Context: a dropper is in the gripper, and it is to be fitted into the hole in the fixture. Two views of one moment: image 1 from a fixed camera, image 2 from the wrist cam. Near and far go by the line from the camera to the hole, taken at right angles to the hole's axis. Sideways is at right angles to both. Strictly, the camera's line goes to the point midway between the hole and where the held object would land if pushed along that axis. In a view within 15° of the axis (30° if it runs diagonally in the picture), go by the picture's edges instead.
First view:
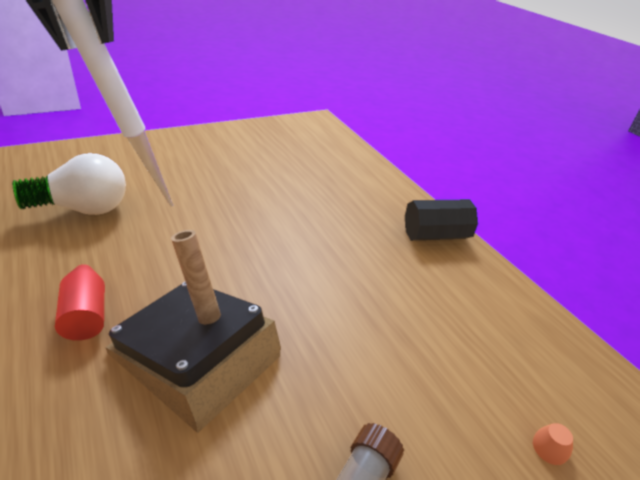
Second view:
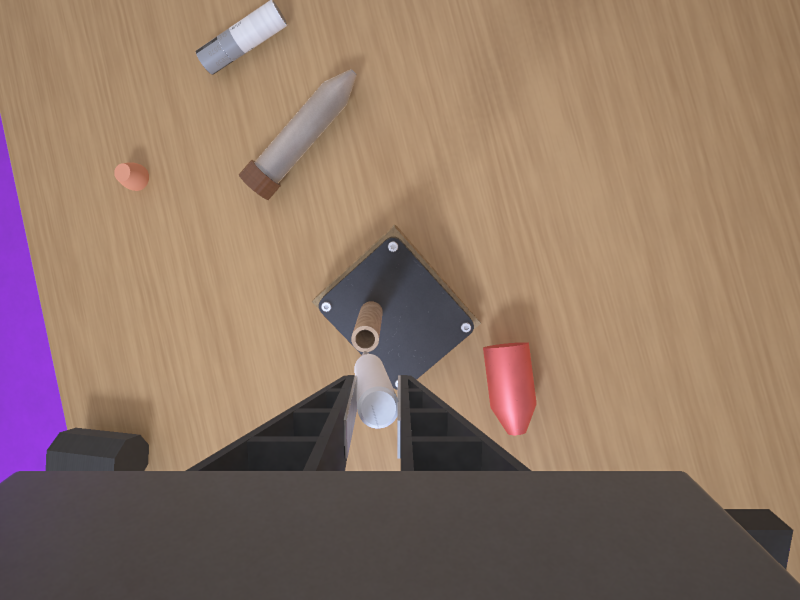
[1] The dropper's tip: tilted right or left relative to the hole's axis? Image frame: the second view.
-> left
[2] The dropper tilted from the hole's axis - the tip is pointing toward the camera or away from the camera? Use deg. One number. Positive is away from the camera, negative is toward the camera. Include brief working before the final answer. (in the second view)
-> Tip at (365, 352)
50 mm back along its center line: (369, 370)
If it were straight, that would be at (356, 394)
The difference has a component of 25.0 px toward the camera
At about 2.51 px/mm, that's 25.0 / 2.51 = 10.0 mm
Its tail end leans asin(10.0 / 50) = 12° that way, so its tip points away from the camera
=> +12
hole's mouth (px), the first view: (183, 235)
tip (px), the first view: (171, 205)
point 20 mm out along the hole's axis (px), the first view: (172, 203)
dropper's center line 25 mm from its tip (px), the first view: (152, 166)
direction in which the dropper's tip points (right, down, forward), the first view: [0.21, 0.76, 0.62]
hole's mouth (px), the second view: (365, 339)
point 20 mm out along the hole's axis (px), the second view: (362, 351)
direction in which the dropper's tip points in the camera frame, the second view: [-0.10, -0.03, 0.99]
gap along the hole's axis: 18.3 mm
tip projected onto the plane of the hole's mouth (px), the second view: (367, 341)
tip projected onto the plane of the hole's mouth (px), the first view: (181, 235)
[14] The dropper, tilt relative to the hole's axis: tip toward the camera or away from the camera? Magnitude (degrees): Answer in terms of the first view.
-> 9° away
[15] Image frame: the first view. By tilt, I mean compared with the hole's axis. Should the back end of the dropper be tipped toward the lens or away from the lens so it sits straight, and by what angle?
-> Away from the lens, 9°
